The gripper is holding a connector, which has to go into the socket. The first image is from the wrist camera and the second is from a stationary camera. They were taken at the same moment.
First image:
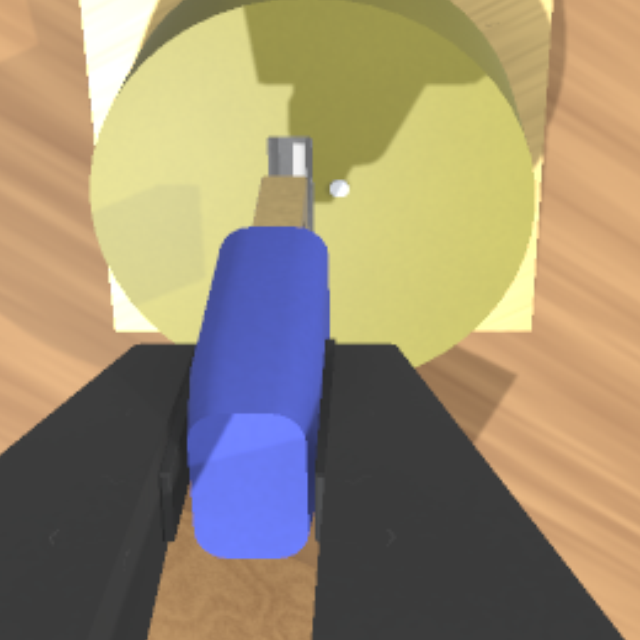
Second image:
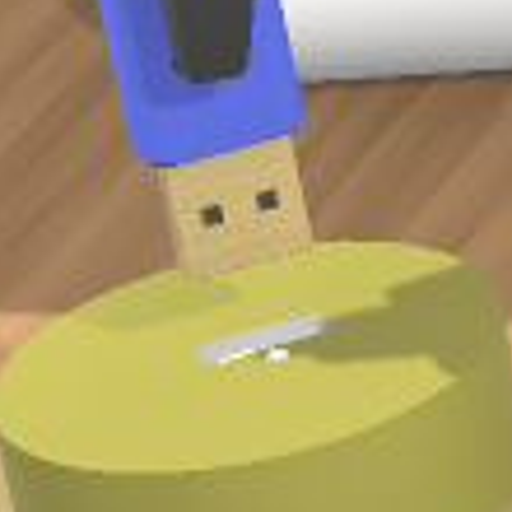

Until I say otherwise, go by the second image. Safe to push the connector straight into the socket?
Yes. It's lined up and straight, so slide it straight in.
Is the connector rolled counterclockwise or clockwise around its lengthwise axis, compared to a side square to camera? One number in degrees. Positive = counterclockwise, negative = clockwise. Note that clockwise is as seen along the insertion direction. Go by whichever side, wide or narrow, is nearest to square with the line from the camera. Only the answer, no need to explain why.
9
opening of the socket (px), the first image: (291, 187)
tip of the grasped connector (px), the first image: (286, 227)
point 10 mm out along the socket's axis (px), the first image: (284, 237)
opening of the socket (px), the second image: (265, 337)
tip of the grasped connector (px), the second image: (246, 257)
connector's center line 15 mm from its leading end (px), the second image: (212, 104)
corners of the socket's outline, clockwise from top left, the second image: (195, 346), (321, 310), (334, 328), (207, 364)
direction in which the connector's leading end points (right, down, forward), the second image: [0.17, 0.82, 0.54]
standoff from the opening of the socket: 8 mm
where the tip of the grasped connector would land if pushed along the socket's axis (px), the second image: (264, 337)
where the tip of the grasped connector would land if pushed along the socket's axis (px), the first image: (291, 187)
